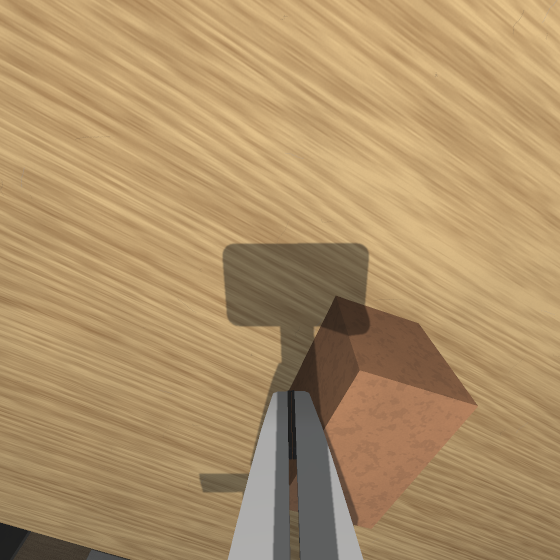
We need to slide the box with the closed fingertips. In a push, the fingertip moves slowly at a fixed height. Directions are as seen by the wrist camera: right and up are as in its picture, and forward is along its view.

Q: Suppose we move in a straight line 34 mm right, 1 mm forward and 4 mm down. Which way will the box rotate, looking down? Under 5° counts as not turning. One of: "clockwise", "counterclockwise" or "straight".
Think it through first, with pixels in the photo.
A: The push goes from (291, 396) to (370, 403).
In the photo, it goes mostly right.
The center of mass is at (353, 408). Projected to the push's height, it's at (364, 453).
The push's line passes above the center of mass.
Pushing right, above the center of mass, turns it clockwise.
Answer: clockwise
